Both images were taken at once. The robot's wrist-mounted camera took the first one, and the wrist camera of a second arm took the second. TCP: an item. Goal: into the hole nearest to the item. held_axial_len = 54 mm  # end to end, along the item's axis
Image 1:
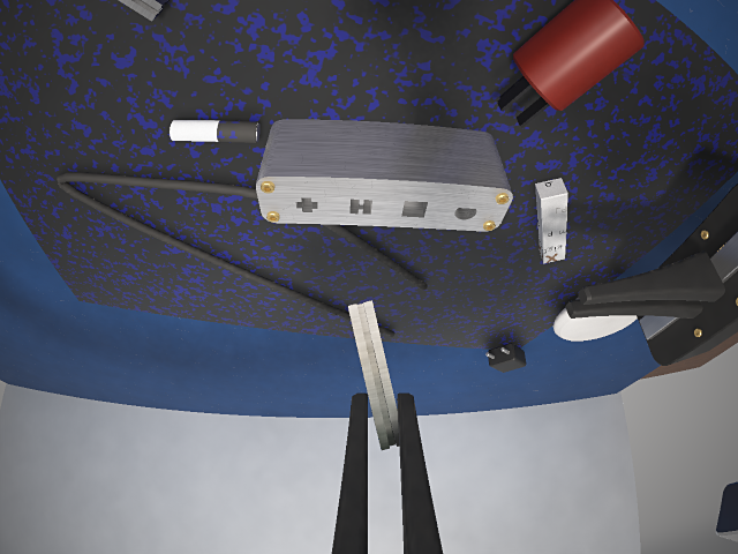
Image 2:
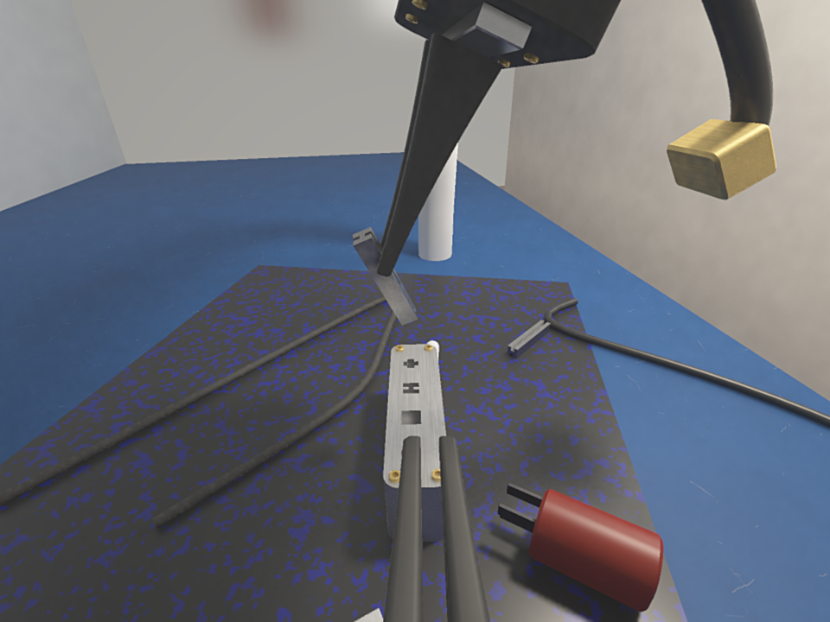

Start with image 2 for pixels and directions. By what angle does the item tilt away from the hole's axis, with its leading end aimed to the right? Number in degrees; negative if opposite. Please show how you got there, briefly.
Leading end at (409, 316)
50 mm back along its center line: (366, 243)
If it were straight, that would be at (406, 223)
The difference has a component of 40.0 px to the left
At about 2.21 px/mm, that's 40.0 / 2.21 = 18.1 mm
Its back end leans asin(18.1 / 50) = 21° that way, so its leading end points to the right
So: 21

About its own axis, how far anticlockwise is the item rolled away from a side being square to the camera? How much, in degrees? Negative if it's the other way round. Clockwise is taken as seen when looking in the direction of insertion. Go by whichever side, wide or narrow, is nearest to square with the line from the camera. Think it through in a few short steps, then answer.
Across its leading end, its midline runs from (401, 319) to (416, 313)
Square to the camera, that would run from (401, 321) to (416, 312)
So it's rolled about 14° clockwise
So: -14

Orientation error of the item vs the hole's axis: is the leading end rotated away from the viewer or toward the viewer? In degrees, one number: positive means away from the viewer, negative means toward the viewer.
15
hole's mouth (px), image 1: (361, 206)
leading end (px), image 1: (359, 304)
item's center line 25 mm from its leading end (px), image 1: (374, 370)
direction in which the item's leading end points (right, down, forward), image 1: [-0.22, -0.96, 0.15]
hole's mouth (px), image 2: (411, 388)
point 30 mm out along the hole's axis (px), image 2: (409, 345)
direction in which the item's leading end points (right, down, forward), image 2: [0.37, 0.66, 0.65]
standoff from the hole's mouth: 47.6 mm
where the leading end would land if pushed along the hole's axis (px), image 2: (410, 387)
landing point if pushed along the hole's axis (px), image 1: (360, 207)

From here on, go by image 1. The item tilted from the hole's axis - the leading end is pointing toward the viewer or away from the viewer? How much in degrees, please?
22° toward

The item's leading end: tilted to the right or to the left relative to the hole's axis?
left

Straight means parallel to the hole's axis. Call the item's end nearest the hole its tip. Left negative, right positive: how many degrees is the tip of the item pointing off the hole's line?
-13°
